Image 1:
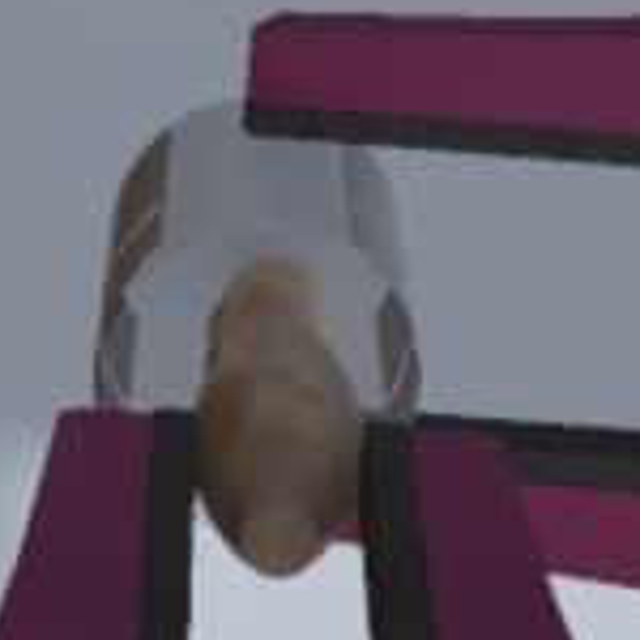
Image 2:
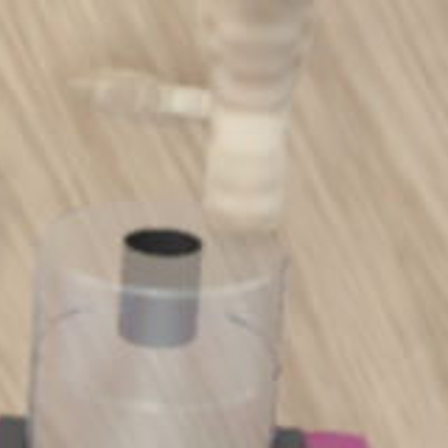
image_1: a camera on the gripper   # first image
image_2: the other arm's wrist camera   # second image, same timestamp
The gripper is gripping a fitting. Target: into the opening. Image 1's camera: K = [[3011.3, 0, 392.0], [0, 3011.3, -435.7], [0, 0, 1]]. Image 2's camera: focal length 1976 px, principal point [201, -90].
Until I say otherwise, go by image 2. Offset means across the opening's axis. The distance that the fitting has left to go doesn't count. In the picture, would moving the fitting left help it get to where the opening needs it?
Yes
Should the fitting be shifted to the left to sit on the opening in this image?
Yes
